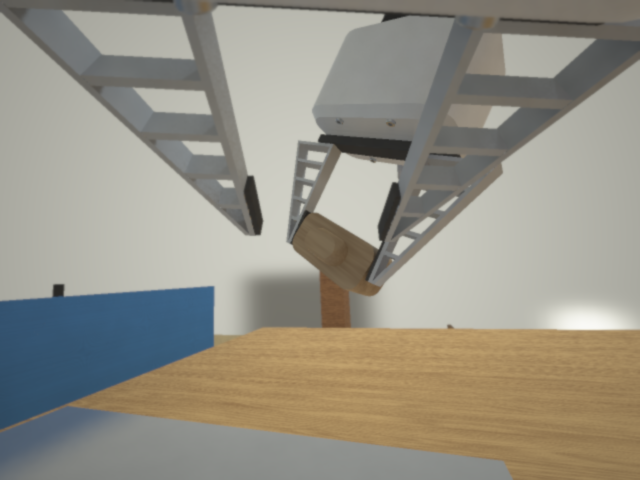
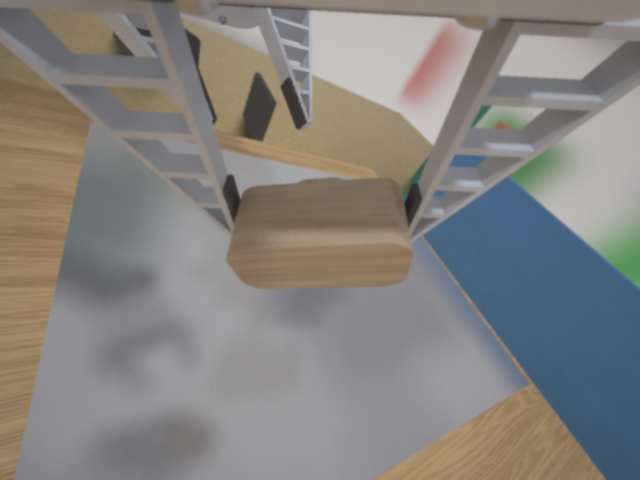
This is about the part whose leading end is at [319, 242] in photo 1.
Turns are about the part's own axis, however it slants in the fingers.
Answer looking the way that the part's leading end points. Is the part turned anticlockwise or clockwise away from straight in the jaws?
anticlockwise
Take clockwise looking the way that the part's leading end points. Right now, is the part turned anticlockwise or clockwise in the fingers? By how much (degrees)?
9° anticlockwise
